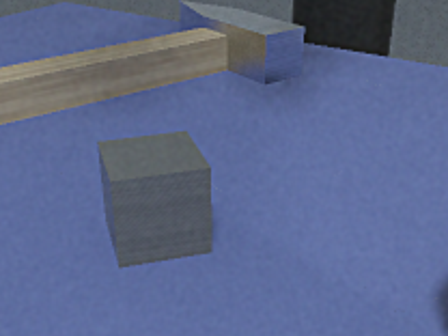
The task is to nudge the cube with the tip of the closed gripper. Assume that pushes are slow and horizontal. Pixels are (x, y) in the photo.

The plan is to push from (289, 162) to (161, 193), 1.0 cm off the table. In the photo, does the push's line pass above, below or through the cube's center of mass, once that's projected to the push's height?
Above it

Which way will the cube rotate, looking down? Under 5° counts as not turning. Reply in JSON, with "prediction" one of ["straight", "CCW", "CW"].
{"prediction": "CCW"}
